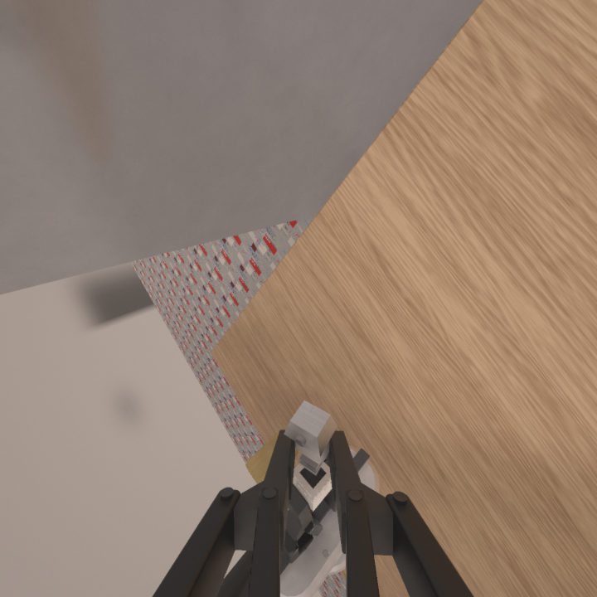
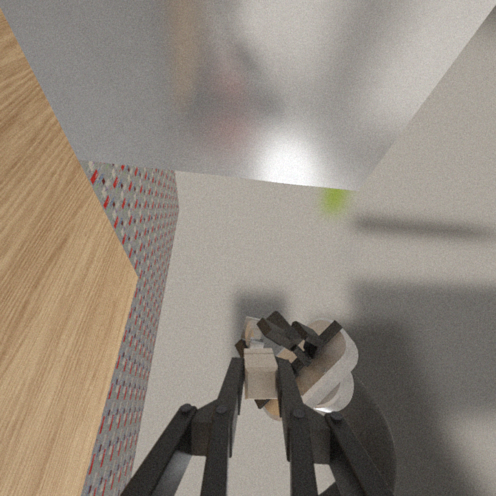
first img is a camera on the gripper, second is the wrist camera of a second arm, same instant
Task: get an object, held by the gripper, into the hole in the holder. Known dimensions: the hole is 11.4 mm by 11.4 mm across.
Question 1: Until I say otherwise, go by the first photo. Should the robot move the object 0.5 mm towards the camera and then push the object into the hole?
No. That move goes the wrong way. Tilt the object's back end 3.1° towards the camera, pivoting on its tip. Roll it 13.8° clockwise, as seen from its back end. Move the object 0.5 mm away from the camera. Then push it straight in.
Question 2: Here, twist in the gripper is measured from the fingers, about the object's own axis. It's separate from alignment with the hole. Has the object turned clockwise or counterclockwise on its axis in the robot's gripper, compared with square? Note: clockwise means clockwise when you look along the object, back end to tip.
Clockwise
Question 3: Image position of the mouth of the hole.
(312, 472)
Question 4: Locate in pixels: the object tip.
(312, 461)
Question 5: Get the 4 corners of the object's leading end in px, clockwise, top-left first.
(309, 449), (324, 459), (315, 475), (300, 464)
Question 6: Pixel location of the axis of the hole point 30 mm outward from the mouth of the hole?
(312, 451)
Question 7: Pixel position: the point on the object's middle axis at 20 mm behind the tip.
(311, 443)
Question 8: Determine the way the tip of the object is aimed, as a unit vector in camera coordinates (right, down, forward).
[0.06, 0.82, 0.57]
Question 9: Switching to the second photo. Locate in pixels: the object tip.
(256, 349)
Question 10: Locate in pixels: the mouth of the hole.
(257, 361)
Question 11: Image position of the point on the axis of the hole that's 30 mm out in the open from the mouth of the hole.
(254, 341)
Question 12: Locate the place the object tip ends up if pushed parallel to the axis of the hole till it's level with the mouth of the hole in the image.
(258, 362)
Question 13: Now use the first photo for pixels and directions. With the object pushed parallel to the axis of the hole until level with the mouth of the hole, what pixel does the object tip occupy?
(312, 473)
